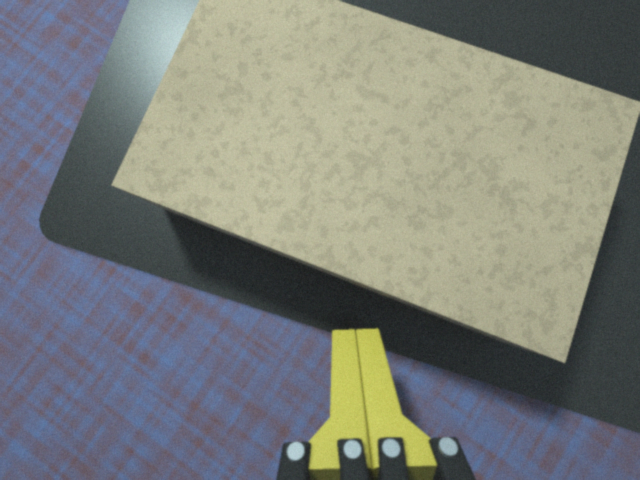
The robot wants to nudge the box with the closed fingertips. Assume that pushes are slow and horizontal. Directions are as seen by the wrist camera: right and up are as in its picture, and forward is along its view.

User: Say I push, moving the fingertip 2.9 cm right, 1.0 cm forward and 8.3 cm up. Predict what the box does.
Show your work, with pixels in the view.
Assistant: The push goes from (355, 347) to (421, 142).
In the view, it goes mostly up.
The center of mass is at (369, 163).
The push's line passes right of the center of mass.
Pushing up, right of the center of mass, turns it counterclockwise.
Answer: It slides, and turns counterclockwise by about 30° (seen from above).
